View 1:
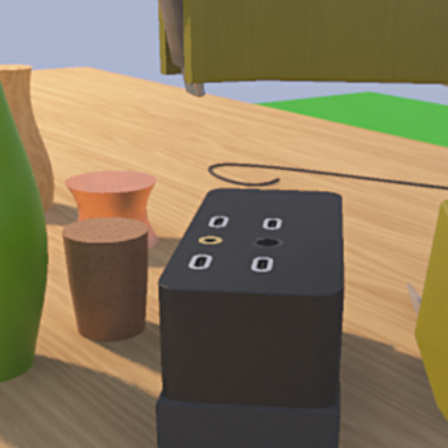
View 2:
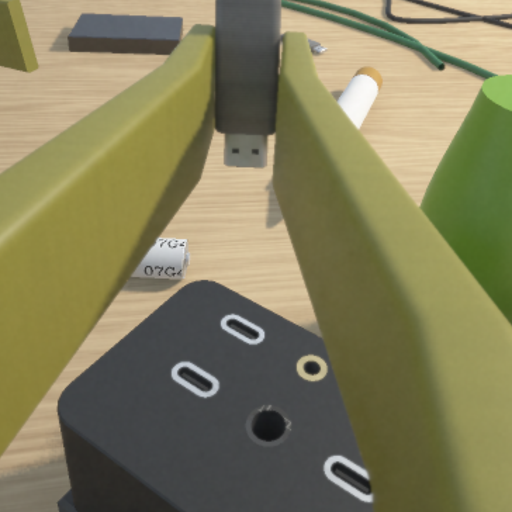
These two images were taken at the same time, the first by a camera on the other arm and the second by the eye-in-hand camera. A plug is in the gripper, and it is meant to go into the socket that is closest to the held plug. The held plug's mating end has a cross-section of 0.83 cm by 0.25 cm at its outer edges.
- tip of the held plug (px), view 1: x=195, y=93
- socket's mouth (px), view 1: x=200, y=261
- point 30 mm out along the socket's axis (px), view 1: x=198, y=147
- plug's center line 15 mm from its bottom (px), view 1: x=182, y=29
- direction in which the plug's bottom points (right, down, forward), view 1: [0.16, 0.85, 0.50]
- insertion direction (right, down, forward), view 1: [-0.01, 0.92, 0.40]
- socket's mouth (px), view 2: x=242, y=329
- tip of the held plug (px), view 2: x=245, y=165
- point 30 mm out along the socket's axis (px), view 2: x=247, y=223
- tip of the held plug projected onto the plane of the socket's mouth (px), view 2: x=238, y=326
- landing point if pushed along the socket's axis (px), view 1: x=199, y=263

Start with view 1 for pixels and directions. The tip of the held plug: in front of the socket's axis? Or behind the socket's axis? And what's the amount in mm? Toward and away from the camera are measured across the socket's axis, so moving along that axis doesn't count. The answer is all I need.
1.2 mm in front

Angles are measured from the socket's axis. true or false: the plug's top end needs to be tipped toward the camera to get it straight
false

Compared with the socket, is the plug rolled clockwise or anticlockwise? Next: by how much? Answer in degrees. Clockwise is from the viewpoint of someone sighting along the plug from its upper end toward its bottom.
31° anticlockwise

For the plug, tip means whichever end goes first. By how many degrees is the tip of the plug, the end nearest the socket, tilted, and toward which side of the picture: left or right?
11° to the right

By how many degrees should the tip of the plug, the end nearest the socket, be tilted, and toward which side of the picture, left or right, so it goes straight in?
11° to the left

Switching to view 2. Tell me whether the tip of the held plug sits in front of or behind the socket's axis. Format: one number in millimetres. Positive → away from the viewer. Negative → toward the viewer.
+0.9

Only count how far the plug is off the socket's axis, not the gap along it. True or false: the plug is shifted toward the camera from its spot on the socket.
False

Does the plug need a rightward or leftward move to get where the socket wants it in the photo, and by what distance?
Rightward, 0.9 mm

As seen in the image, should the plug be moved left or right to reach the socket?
Right
